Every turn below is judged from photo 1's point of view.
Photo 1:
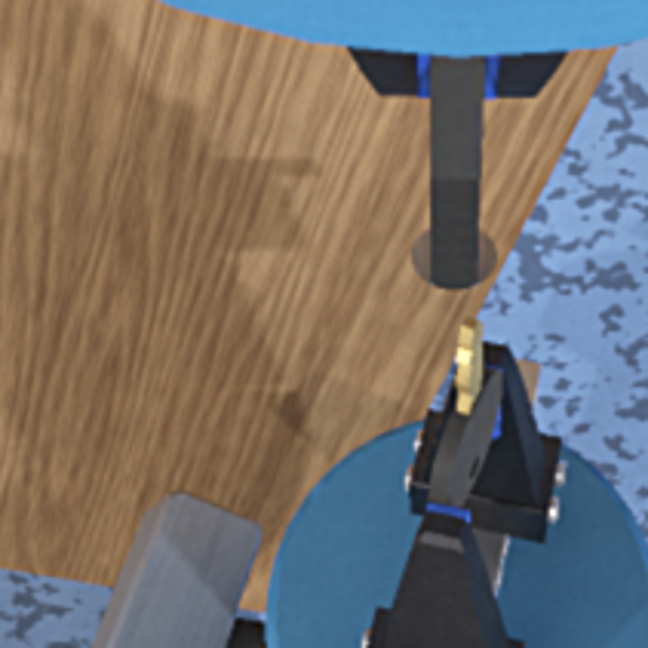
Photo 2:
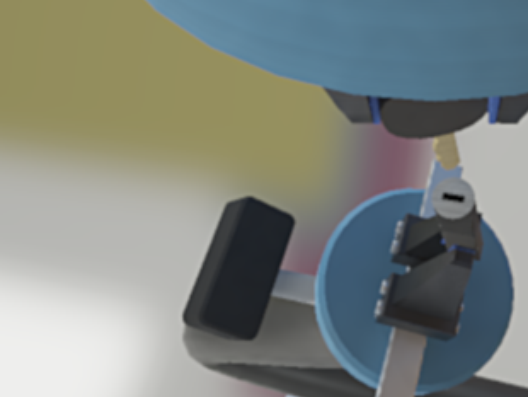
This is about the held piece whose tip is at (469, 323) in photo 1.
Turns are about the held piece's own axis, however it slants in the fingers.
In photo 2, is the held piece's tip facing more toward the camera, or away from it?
away

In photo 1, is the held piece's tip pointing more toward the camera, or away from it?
toward

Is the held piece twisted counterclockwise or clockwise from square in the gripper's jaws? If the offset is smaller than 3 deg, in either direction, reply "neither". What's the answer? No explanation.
clockwise

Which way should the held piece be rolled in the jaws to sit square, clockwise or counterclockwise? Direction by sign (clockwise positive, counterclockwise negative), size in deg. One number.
-10
